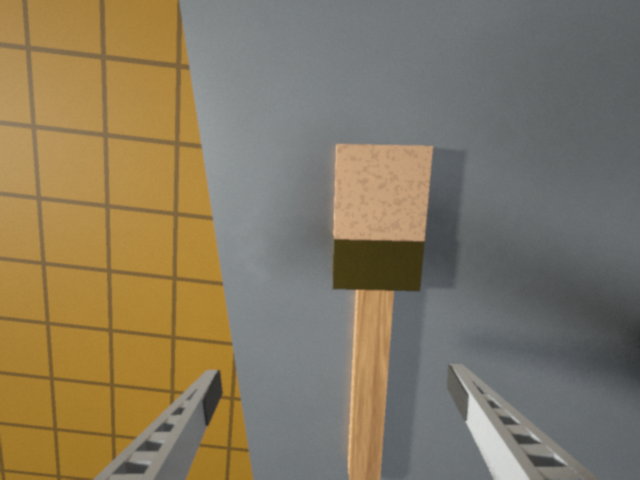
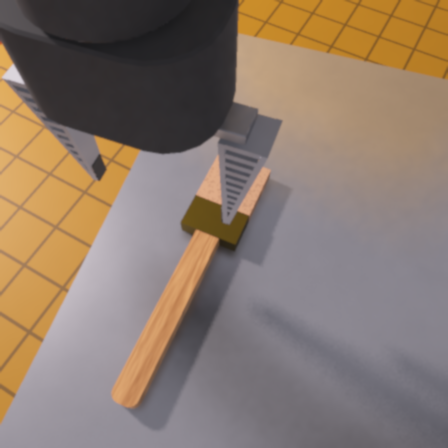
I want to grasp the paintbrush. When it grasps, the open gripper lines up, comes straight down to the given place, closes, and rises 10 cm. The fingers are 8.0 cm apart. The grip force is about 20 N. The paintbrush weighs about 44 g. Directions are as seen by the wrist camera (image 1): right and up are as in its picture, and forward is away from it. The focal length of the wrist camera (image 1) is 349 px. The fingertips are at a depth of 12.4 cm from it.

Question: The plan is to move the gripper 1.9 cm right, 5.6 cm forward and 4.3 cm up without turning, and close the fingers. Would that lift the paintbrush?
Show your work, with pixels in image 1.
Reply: Open fingertips: (289, 255) and (444, 250)
Their height above the table: 0.5 cm
Way in: clear.
The fingers overlap it by 0.8 cm from their tips.
Width at the pads: 4.3 cm
Once gripped, the pads press on it head-on.
Weight: about 44 g
Center of mass: (373, 298), 2.5 cm horizontally from the middle of where it's gripped
The pads can hold that.
Answer: Yes
